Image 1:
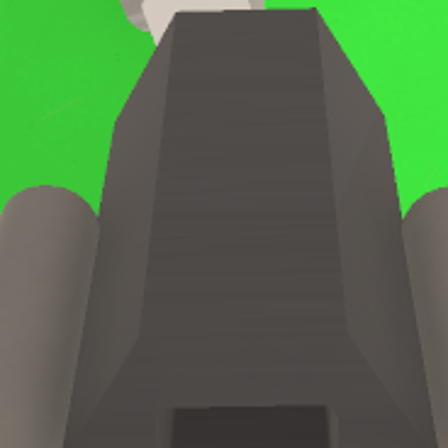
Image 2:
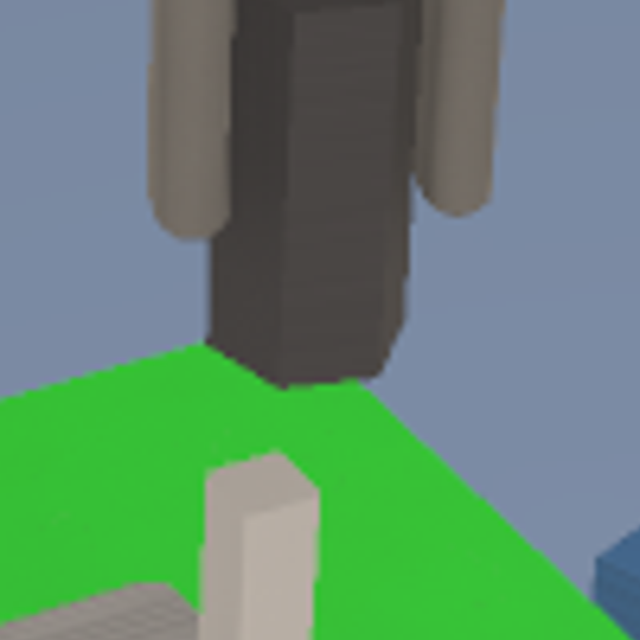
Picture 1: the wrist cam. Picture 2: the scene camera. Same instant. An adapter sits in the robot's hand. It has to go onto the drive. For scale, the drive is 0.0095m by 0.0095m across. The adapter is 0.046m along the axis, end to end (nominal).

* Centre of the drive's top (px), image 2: (263,483)
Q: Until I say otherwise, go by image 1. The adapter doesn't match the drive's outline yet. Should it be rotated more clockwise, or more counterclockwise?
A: It should be rotated more counterclockwise.
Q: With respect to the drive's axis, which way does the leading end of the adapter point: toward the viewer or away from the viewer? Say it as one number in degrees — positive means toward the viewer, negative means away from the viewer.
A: +1.0
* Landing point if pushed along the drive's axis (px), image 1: (246,31)
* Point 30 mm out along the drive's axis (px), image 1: (201,181)
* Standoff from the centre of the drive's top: 18.8 mm
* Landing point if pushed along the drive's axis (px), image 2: (297,480)
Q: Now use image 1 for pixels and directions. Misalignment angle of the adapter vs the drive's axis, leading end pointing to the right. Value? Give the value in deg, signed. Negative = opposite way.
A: +0.9
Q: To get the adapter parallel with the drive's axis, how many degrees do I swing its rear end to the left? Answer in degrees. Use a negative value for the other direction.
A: -0.9
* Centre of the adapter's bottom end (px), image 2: (305,335)
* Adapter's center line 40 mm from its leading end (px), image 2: (321,11)
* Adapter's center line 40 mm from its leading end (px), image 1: (248,414)
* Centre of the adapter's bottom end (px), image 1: (249,117)
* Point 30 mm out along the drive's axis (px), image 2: (276,250)
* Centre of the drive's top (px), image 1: (205,32)
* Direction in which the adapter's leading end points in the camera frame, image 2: [-0.02, 0.79, 0.61]
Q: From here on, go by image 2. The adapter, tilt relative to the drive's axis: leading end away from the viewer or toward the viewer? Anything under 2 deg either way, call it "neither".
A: neither
